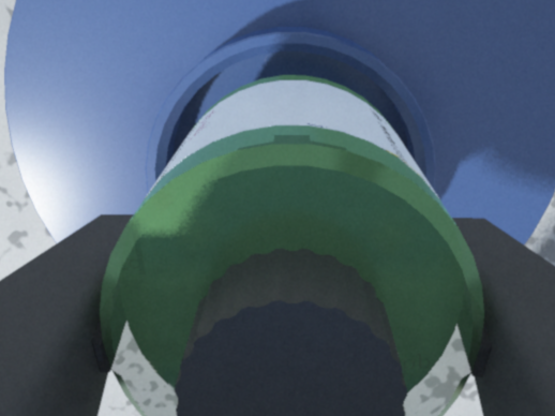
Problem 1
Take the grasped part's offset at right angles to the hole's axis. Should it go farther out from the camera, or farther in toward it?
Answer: Farther out from the camera, 1.1 mm.
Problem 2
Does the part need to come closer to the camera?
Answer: No.
